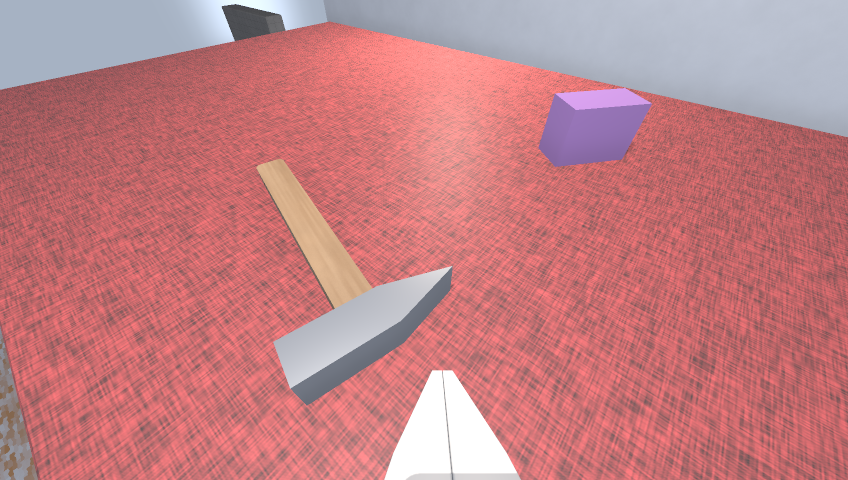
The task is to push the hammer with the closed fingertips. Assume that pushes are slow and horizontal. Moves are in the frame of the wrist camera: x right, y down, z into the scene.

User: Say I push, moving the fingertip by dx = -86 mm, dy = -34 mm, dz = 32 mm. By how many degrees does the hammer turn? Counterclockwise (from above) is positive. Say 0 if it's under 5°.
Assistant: -30
